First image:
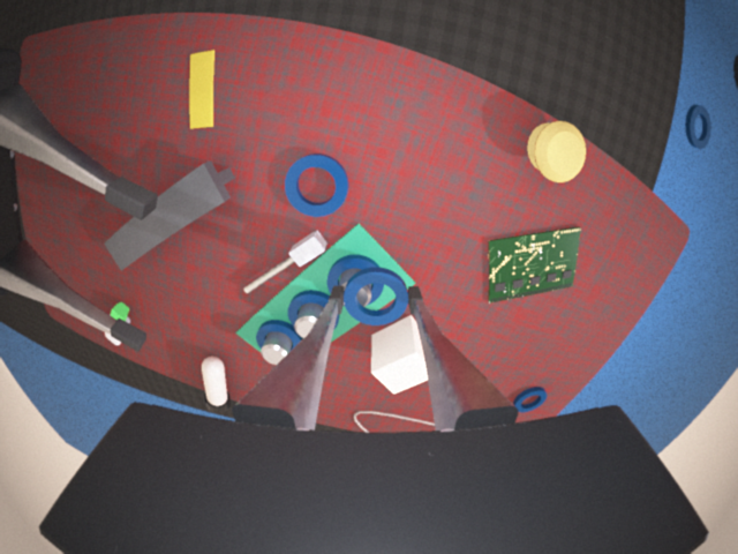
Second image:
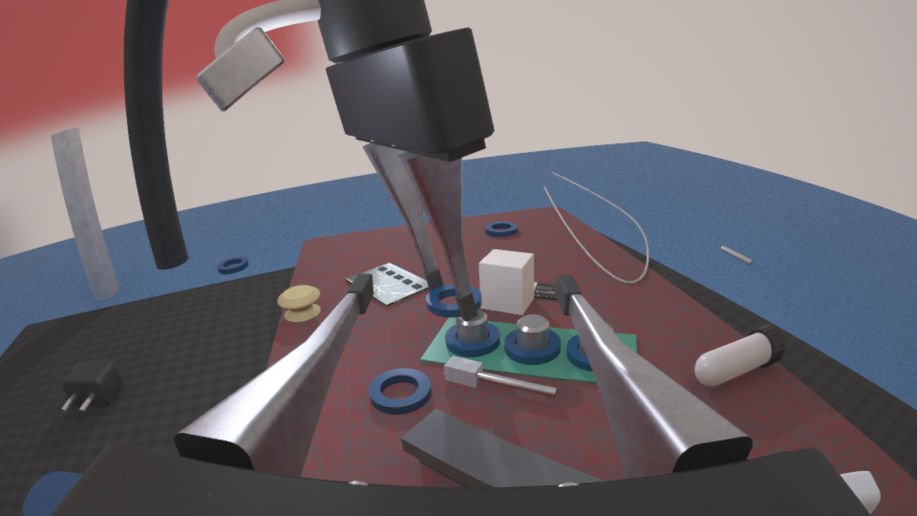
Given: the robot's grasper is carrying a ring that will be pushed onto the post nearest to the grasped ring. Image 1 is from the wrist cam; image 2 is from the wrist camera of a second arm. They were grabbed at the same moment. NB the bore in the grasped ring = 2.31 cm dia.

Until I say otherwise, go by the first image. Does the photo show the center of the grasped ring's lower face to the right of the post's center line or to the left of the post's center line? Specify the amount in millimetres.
right, 13 mm
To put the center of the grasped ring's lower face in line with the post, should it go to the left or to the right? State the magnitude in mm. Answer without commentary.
left, 13 mm
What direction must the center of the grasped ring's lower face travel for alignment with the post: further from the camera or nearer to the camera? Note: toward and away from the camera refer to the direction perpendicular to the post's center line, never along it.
further
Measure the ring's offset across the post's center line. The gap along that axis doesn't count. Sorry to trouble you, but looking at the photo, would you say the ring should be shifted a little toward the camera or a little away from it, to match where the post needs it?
away
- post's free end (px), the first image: (353, 297)
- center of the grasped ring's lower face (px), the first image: (376, 294)
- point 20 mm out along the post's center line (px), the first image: (351, 317)
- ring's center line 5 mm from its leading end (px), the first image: (376, 299)
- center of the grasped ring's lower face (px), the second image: (454, 304)
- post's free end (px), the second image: (471, 314)
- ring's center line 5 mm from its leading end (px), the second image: (453, 297)
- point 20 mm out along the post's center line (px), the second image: (469, 287)
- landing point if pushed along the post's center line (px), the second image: (454, 309)
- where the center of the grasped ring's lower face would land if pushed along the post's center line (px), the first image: (376, 290)
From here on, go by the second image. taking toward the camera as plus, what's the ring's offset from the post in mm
-9 mm
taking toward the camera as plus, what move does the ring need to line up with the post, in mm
+9 mm
